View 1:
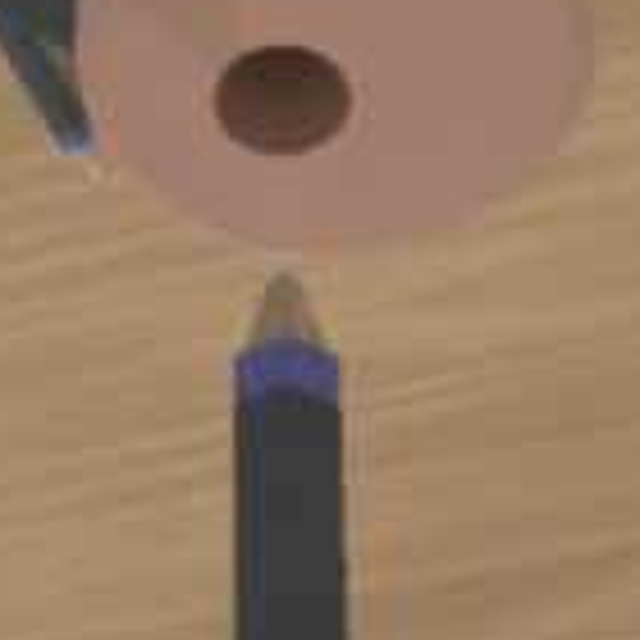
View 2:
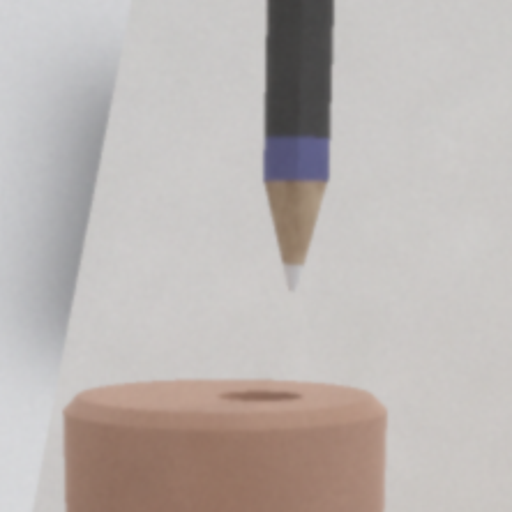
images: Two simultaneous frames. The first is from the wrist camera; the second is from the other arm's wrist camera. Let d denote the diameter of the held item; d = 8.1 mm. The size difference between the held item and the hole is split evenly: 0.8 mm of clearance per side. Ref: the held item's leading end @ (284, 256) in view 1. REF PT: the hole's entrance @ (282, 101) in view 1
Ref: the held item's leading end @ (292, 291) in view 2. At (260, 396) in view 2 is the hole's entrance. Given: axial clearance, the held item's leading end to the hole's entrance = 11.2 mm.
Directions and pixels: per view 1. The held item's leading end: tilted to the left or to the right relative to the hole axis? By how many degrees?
0°
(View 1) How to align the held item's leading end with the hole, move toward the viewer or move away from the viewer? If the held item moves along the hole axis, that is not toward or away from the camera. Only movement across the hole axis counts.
toward
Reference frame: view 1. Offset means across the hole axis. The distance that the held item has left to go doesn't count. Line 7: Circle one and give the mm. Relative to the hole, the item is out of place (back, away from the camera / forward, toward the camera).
Back, away from the camera, 4.3 mm
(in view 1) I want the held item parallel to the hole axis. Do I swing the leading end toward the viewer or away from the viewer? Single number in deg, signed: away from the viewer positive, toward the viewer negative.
+1
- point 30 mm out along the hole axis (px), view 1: (284, 403)
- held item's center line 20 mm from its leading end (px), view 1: (287, 469)
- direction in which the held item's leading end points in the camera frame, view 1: [0.01, -0.80, 0.59]
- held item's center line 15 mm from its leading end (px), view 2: (296, 150)
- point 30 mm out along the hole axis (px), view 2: (262, 111)
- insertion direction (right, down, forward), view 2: [0.00, 0.97, 0.26]
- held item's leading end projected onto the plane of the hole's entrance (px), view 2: (291, 393)
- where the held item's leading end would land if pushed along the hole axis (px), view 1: (283, 149)
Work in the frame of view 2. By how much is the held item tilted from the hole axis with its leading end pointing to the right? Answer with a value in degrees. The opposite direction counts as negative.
-1
